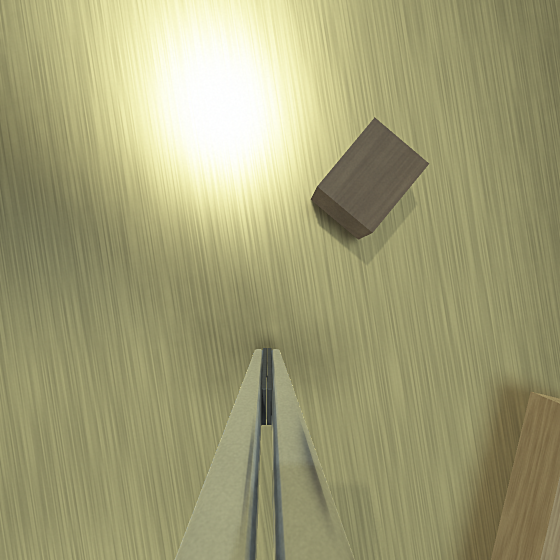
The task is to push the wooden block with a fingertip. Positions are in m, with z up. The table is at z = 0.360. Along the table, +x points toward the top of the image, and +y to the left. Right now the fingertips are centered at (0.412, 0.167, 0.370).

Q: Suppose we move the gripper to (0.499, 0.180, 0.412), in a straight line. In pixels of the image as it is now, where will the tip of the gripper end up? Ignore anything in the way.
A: (223, 96)

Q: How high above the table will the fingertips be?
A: 0.052 m

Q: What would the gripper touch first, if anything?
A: Nothing

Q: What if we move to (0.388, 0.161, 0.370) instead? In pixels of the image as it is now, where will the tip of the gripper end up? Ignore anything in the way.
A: (280, 419)

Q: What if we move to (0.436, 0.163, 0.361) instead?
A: (275, 303)
